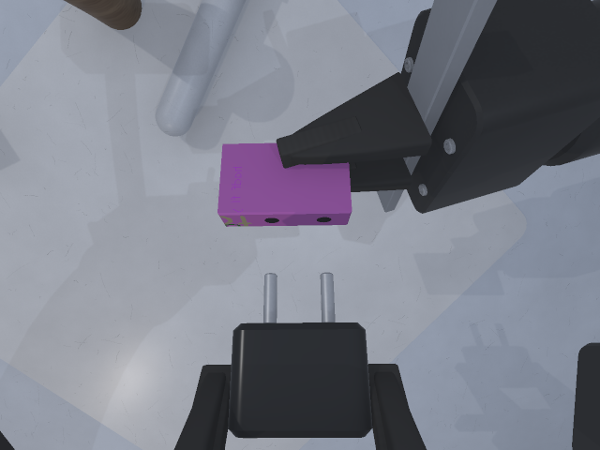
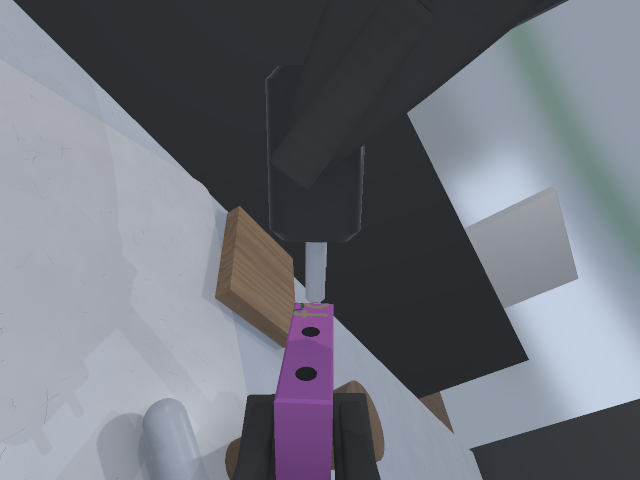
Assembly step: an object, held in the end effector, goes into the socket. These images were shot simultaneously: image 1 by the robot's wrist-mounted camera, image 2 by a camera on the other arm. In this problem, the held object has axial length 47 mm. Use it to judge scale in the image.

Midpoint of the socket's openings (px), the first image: (297, 220)
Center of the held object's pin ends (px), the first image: (298, 273)
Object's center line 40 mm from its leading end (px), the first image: (299, 404)
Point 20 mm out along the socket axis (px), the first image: (298, 274)
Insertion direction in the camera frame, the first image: [-0.01, -0.94, 0.34]
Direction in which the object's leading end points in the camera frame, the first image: [-0.01, -0.94, 0.34]
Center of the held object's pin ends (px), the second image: (316, 282)
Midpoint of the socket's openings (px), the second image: (308, 350)
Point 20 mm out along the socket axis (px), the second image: (309, 282)
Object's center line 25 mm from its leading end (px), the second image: (318, 182)
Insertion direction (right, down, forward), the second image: [-0.01, 0.95, 0.31]
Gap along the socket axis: 20.2 mm
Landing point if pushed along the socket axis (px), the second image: (315, 351)
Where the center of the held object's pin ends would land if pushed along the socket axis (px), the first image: (298, 218)
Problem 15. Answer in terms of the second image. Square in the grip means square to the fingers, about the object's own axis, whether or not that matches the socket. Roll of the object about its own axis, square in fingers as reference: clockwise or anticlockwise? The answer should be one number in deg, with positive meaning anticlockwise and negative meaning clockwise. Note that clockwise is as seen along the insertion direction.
0.0
